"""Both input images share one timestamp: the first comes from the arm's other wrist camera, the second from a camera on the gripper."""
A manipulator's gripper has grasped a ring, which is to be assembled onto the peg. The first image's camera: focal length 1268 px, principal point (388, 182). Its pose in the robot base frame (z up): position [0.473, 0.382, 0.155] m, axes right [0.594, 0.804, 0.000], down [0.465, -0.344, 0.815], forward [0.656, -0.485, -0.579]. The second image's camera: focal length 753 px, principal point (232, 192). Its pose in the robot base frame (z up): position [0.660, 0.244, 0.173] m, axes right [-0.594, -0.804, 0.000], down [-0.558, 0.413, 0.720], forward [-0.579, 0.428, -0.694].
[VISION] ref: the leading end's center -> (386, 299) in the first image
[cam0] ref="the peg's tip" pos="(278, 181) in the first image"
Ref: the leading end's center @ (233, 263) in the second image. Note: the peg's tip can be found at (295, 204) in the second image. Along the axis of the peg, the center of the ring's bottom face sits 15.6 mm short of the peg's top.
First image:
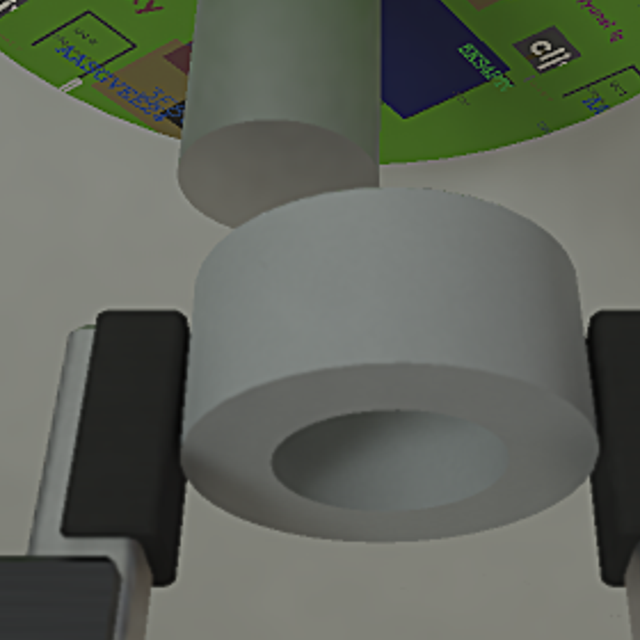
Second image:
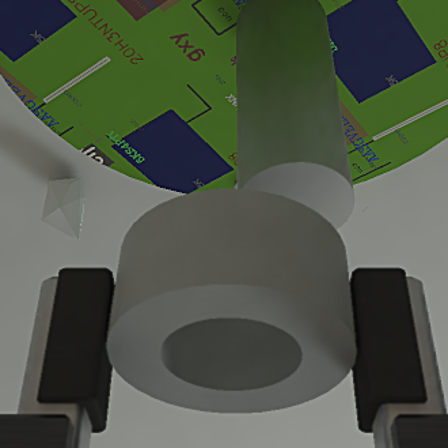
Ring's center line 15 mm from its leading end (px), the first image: (389, 423)
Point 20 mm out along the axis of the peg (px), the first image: (269, 332)
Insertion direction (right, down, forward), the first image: [0.00, -0.82, 0.58]
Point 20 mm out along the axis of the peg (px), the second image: (302, 284)
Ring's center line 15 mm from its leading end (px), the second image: (231, 333)
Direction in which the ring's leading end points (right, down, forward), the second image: [0.02, -0.74, 0.67]
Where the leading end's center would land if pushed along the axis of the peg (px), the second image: (233, 202)
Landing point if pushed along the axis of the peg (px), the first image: (386, 184)
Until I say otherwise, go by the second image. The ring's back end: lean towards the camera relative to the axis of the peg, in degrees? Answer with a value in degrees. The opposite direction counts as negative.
-2
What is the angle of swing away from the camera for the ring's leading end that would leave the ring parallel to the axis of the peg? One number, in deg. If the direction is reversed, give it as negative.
2
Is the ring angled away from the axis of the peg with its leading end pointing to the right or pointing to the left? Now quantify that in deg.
Right, 1°
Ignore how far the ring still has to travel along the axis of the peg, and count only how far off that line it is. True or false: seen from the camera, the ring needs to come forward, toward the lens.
False
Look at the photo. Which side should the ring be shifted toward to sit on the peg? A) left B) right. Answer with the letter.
B
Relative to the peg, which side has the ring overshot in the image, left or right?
Left
